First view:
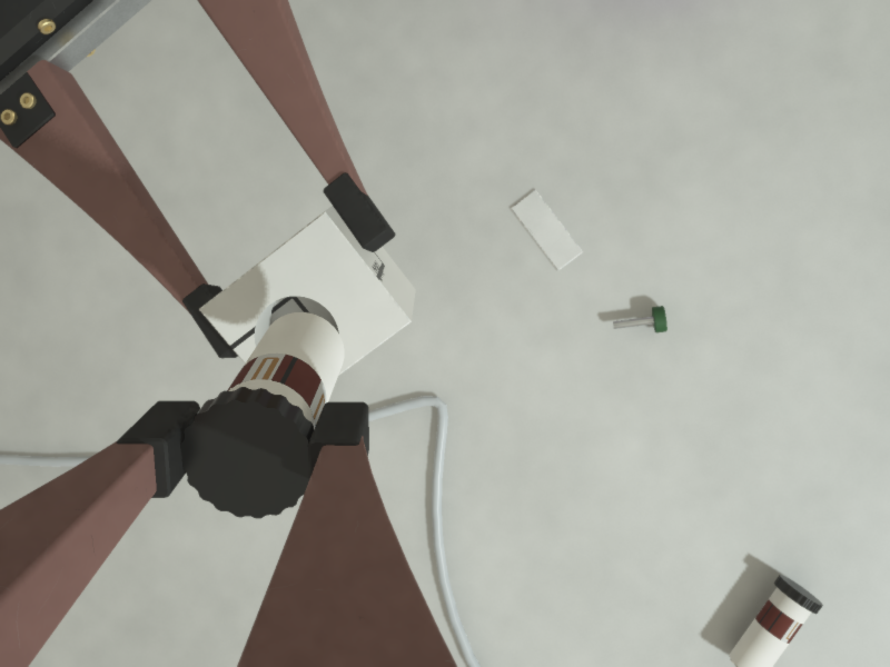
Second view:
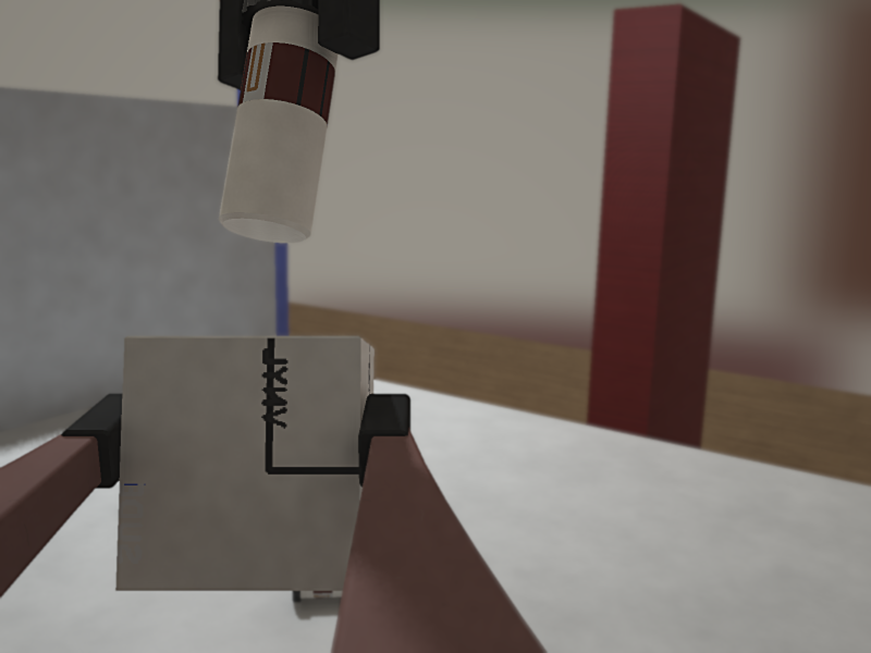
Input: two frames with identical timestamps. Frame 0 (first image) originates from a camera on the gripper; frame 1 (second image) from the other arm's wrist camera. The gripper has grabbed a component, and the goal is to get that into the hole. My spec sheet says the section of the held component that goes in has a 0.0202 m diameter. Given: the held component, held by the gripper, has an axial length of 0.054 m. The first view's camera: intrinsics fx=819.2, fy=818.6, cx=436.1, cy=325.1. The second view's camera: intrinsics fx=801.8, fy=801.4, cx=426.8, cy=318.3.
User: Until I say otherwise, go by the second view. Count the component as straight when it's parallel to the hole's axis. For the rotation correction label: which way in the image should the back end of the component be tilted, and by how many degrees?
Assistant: Left, 8°
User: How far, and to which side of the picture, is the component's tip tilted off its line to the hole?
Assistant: 8° to the left
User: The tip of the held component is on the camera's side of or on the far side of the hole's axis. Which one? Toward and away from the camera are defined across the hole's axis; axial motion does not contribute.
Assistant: far side
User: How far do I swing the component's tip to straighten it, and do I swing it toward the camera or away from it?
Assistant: 3°, away from the camera
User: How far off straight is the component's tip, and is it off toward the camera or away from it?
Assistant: 3°, toward the camera
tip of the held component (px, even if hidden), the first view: (304, 349)
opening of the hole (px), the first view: (296, 337)
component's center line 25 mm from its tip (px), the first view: (281, 393)
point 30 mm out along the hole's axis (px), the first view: (276, 368)
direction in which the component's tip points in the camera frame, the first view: [0.05, -0.36, 0.93]
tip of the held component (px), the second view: (264, 231)
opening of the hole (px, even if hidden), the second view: (293, 343)
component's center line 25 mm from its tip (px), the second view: (281, 124)
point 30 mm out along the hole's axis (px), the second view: (295, 206)
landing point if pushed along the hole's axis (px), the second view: (262, 343)
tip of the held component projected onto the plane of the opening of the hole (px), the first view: (318, 325)
